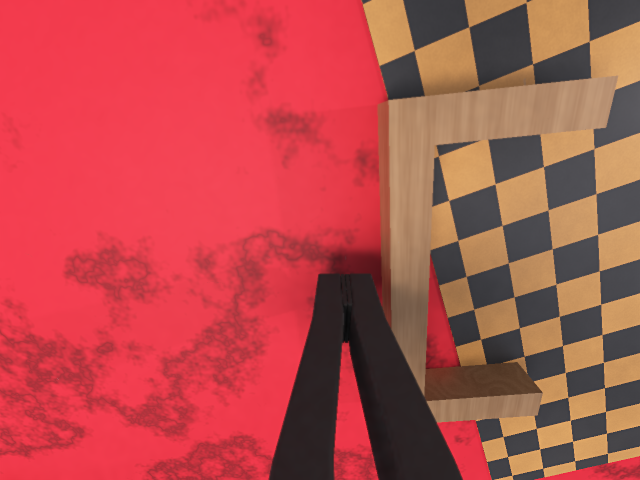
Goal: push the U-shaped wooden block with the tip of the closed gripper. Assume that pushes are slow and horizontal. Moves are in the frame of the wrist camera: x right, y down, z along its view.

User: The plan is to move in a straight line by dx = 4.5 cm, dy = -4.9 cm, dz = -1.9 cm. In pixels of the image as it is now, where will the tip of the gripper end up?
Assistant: (473, 165)

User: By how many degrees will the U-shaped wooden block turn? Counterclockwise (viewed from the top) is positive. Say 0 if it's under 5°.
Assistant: -23

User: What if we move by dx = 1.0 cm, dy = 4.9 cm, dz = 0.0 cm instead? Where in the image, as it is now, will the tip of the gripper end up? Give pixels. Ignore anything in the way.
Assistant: (367, 411)
